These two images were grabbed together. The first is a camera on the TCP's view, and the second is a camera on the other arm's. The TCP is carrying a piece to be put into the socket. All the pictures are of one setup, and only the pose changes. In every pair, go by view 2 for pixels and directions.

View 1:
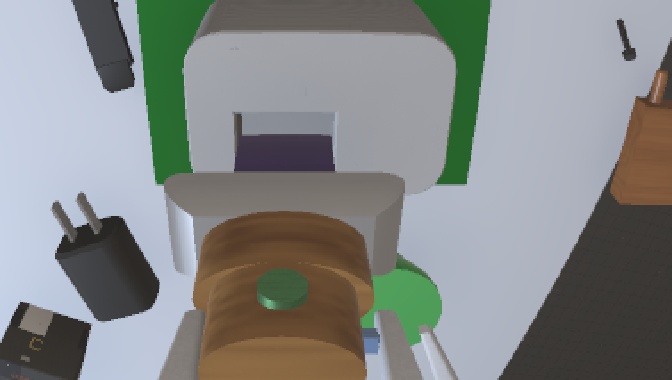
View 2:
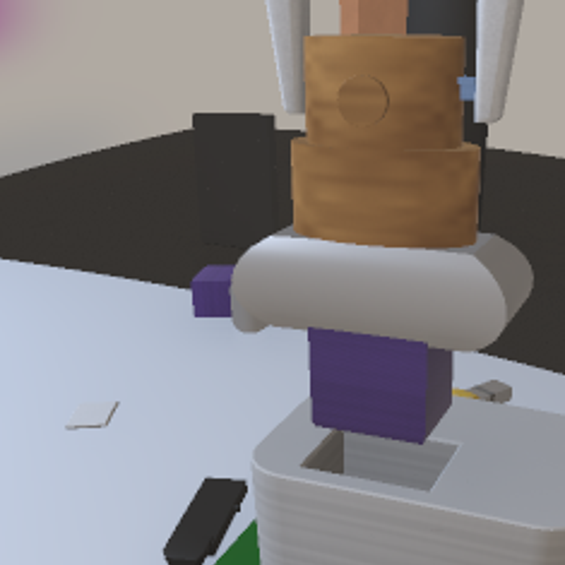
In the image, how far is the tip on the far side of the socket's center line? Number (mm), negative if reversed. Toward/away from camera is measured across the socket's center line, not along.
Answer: 0.0
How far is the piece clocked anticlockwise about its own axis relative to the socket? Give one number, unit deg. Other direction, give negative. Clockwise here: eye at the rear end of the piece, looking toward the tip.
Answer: 0.0
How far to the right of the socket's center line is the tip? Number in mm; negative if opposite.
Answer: 0.0

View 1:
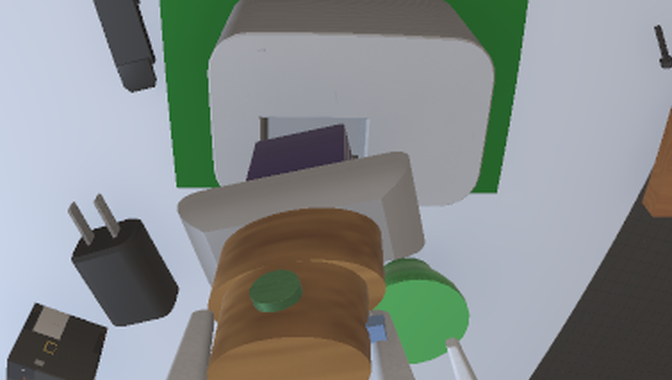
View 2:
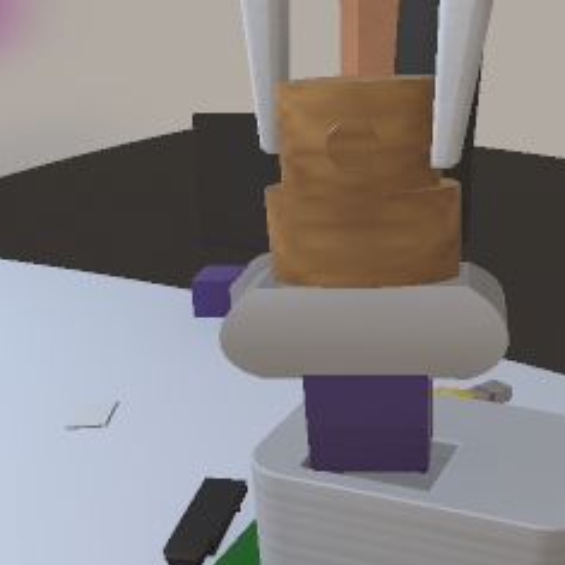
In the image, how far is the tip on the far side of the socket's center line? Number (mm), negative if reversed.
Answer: -0.5
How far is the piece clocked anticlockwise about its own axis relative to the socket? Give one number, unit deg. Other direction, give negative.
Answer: 15.3
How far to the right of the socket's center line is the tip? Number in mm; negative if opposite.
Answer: -2.0

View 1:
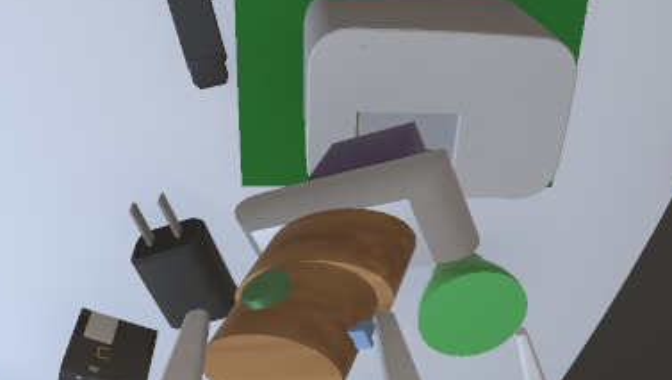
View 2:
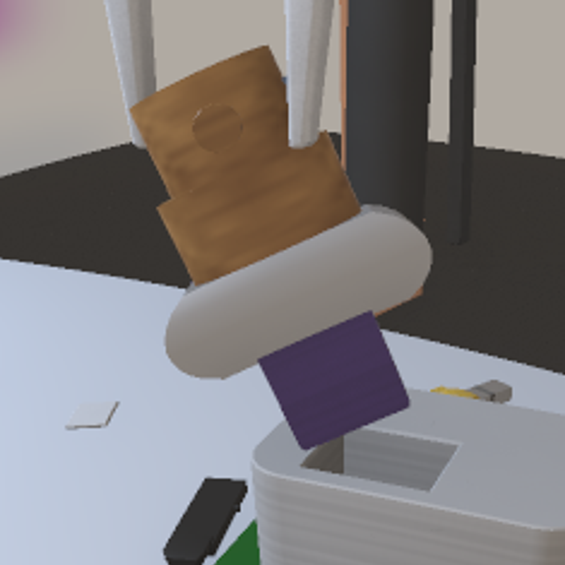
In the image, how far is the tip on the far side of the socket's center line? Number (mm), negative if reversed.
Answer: 3.4
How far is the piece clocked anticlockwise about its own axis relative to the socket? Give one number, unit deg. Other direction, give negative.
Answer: 27.4
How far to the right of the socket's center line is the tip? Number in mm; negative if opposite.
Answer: -6.4

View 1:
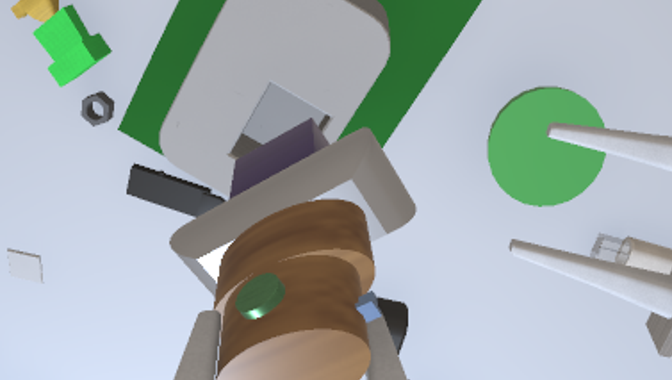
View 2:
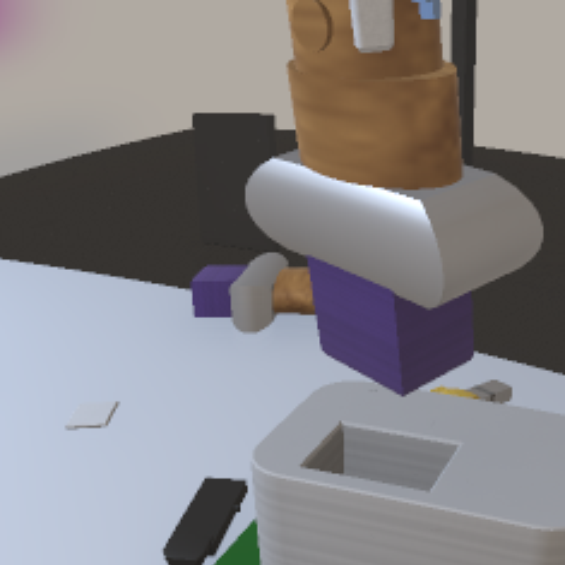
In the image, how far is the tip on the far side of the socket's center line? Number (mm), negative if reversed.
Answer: -7.2
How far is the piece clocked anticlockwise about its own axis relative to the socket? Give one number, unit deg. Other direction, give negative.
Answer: -29.2
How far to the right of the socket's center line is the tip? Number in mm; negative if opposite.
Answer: 2.8

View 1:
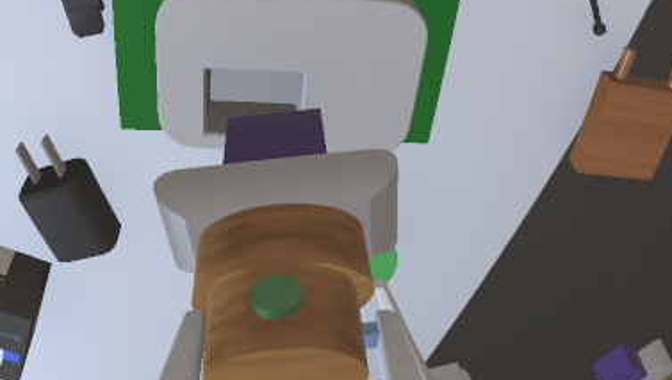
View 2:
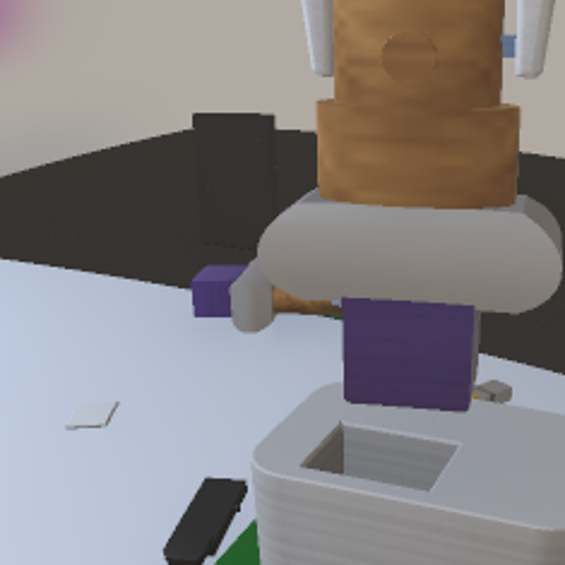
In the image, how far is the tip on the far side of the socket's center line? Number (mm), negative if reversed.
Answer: -3.6
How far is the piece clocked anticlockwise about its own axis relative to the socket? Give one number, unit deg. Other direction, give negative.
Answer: 10.4
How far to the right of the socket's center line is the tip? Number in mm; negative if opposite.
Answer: 6.5

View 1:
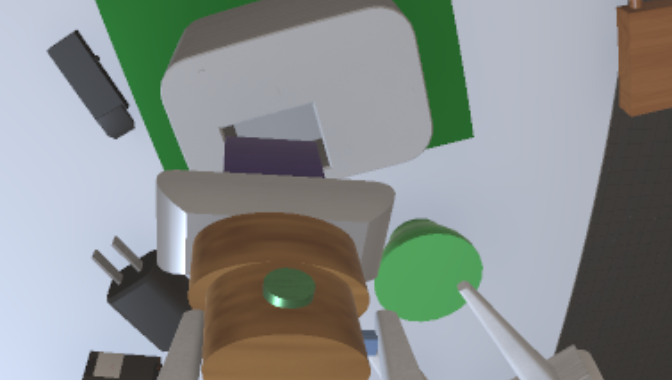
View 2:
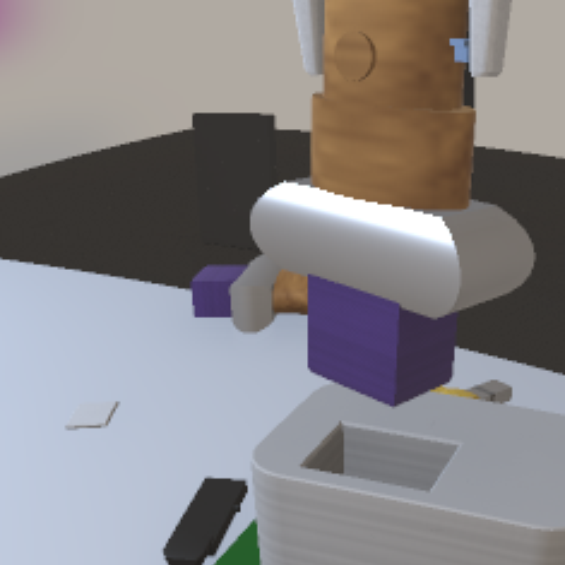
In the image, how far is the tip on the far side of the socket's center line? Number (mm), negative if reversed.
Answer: 3.8
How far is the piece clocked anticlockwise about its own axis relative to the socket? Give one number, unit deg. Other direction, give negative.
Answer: -21.6
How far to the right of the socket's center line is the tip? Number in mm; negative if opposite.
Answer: -0.8
